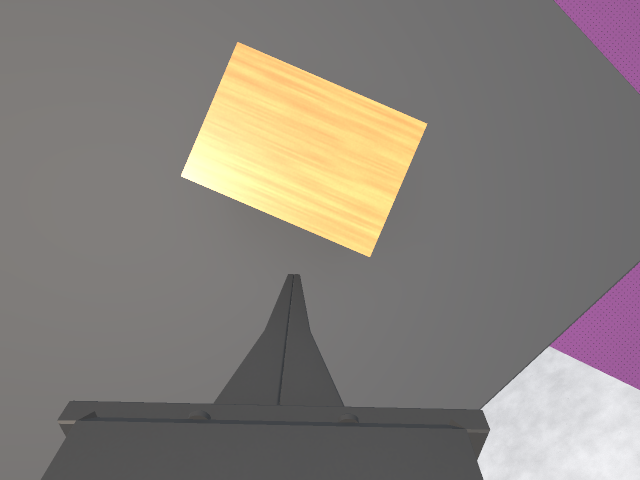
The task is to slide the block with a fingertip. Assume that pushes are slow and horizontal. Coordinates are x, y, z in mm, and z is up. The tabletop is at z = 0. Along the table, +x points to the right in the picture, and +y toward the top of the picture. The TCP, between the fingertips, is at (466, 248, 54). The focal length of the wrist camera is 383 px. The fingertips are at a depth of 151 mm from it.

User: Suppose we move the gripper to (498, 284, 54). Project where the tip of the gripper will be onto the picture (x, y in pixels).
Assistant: (375, 189)

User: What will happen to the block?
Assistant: It slides, and turns counterclockwise by about 35° (seen from above).

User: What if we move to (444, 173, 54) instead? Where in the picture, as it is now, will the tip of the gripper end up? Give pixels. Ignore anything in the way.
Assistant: (239, 470)

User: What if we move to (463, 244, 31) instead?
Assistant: (292, 282)

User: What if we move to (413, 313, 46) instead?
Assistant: (167, 119)

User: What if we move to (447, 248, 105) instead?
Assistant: (210, 303)
